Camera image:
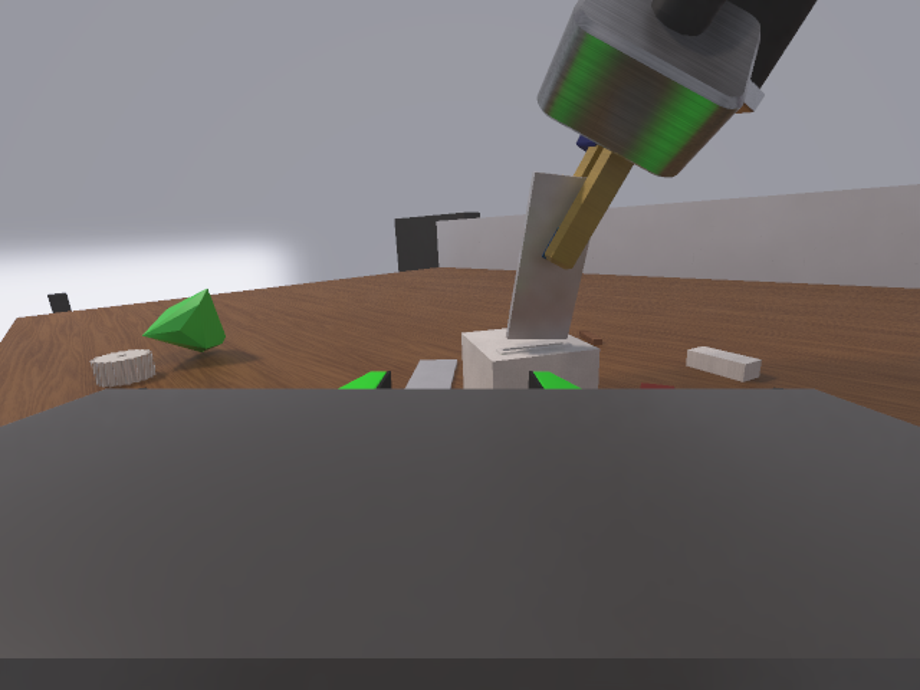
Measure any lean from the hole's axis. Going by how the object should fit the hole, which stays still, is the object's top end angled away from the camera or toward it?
The top end is angled 7 degrees toward the camera.
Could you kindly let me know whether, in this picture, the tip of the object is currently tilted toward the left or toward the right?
The tip is tilted toward the left.
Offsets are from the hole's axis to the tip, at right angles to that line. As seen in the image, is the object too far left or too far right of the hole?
Too far right
